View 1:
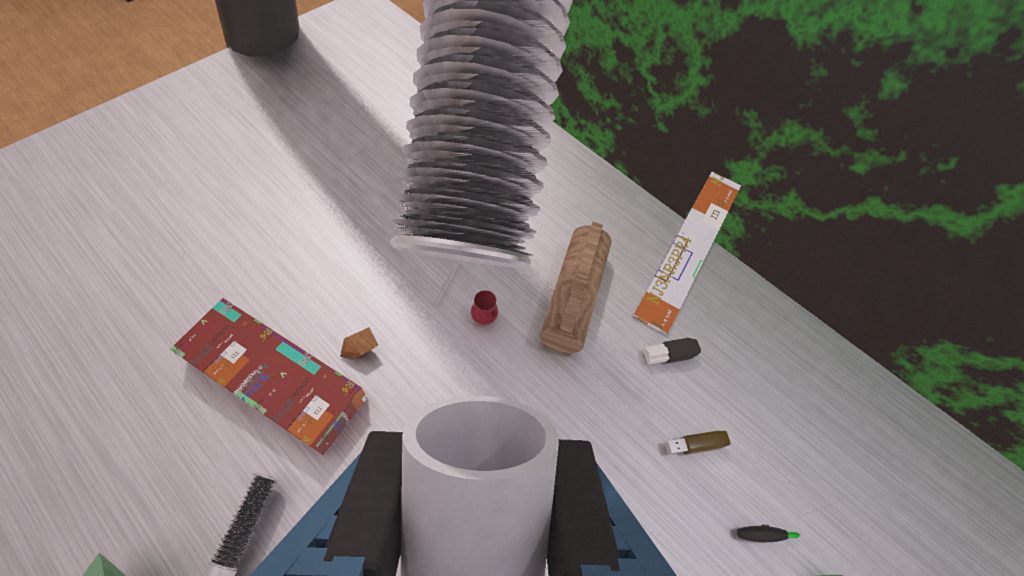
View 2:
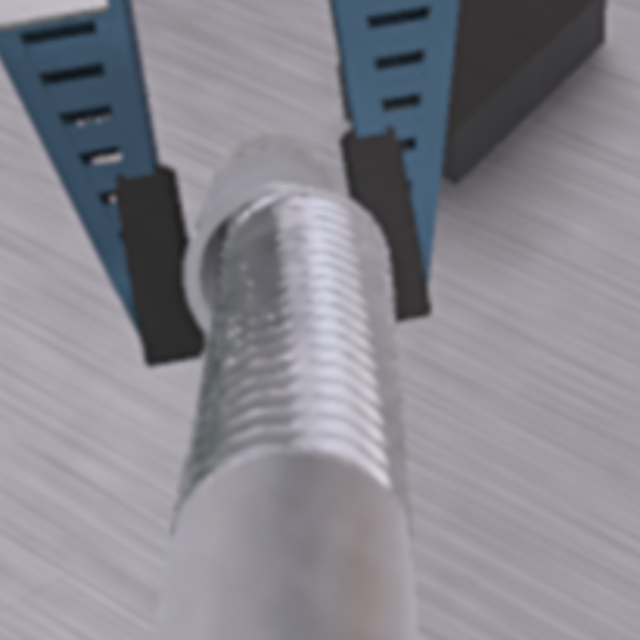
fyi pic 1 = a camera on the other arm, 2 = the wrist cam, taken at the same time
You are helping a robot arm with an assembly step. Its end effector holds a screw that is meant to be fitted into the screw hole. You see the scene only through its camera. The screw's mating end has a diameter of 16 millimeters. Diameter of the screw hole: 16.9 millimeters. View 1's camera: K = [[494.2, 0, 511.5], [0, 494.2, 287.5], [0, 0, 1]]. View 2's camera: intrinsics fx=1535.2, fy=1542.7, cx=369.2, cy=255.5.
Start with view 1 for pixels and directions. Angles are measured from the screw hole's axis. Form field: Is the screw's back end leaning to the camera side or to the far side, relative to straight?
The back end leans 14° to the far side.

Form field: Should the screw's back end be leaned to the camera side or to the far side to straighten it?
The back end should be leaned 14° to the camera side.

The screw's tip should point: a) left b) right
b

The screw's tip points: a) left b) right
a

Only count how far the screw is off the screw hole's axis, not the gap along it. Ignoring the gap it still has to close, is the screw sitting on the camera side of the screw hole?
Yes

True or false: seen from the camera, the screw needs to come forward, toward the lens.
False

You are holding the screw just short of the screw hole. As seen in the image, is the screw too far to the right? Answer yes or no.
No
